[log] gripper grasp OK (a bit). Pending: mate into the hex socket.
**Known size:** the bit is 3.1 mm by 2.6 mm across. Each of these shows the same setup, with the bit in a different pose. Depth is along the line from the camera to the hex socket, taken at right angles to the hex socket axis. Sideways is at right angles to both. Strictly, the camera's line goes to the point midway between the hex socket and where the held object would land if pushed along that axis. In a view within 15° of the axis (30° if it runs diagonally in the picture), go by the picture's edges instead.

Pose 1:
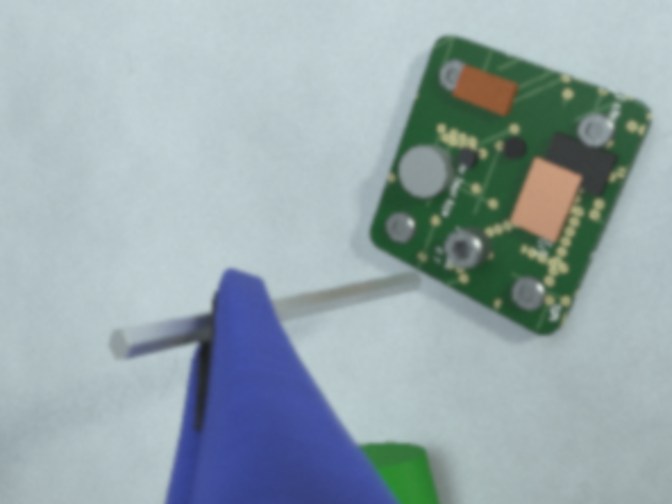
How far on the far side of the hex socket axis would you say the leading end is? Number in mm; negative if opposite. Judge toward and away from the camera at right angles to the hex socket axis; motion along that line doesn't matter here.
5
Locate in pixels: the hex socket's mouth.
(461, 249)
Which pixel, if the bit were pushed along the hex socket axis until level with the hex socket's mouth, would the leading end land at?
(435, 271)
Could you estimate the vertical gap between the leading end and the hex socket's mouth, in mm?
7 mm

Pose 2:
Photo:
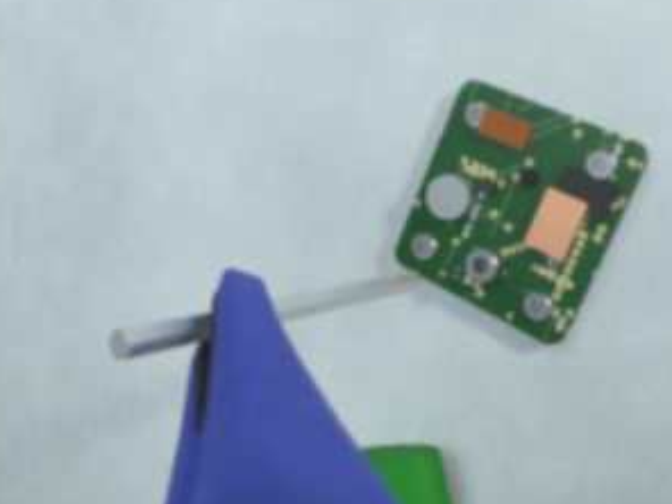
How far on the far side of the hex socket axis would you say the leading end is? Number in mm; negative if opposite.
0
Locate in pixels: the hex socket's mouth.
(480, 265)
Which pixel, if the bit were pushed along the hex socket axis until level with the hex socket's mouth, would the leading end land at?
(480, 265)
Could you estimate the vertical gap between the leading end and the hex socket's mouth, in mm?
27 mm
